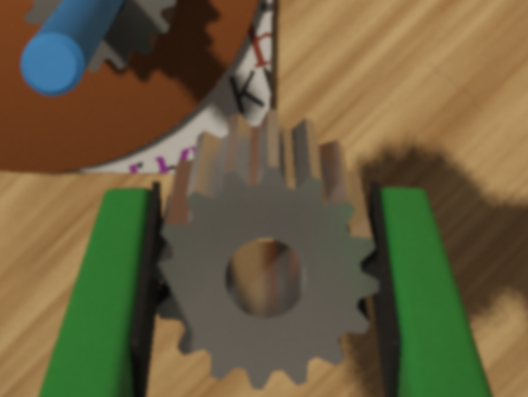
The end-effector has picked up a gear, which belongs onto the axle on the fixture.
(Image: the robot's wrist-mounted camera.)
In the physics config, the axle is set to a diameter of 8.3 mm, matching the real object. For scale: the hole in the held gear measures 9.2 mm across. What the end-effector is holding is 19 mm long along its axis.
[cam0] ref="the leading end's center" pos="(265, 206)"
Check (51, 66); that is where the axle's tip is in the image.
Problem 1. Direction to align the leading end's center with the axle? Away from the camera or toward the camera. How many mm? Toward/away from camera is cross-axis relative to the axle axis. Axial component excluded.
10.5 mm toward

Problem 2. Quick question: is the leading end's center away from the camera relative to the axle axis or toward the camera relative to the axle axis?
away

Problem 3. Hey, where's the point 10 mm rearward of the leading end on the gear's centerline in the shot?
(265, 241)

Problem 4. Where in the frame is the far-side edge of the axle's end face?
(44, 90)

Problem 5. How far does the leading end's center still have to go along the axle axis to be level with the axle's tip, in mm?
0.2 mm

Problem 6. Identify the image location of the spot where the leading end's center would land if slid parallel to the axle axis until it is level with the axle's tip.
(265, 206)
